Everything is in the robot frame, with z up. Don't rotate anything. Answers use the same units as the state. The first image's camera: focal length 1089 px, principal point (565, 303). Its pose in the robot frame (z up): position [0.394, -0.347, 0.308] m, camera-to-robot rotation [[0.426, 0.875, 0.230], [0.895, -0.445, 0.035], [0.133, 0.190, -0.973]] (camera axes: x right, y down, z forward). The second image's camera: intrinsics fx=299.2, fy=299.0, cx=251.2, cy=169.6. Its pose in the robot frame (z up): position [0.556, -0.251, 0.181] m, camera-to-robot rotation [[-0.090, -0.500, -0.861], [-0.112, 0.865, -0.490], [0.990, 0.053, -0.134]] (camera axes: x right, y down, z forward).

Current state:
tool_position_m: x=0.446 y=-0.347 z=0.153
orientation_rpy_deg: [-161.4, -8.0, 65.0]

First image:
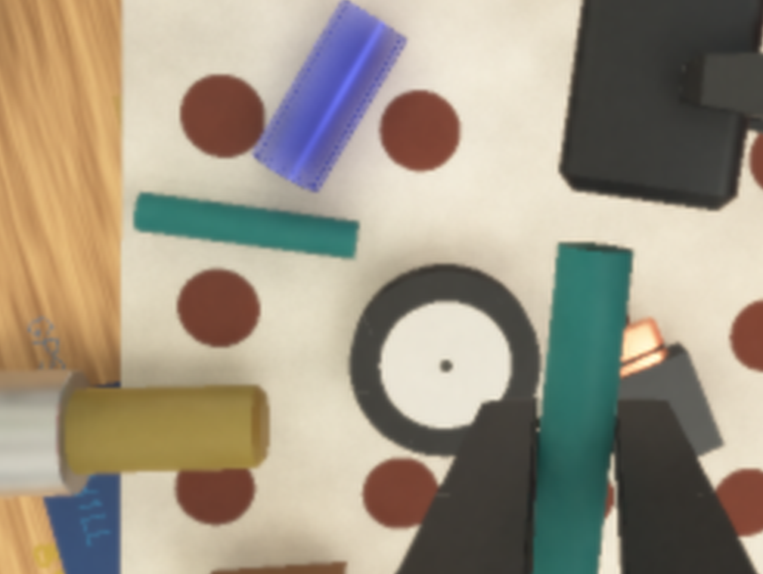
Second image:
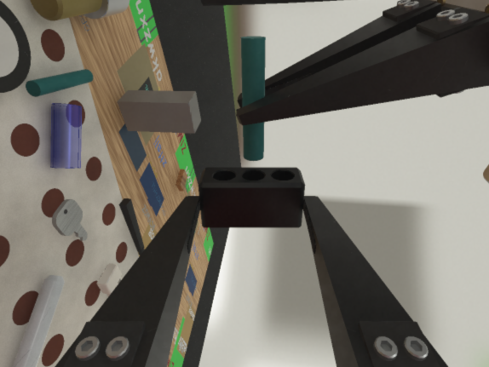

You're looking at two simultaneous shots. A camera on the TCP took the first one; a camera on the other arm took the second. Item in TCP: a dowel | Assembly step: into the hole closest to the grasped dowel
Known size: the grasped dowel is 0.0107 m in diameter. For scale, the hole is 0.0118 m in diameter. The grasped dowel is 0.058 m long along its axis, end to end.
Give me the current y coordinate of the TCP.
-0.347
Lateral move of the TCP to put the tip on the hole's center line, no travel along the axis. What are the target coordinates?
x=0.448 y=-0.343 z=0.154
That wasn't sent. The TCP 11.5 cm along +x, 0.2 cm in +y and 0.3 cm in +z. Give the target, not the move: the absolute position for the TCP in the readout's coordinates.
x=0.561 y=-0.345 z=0.156
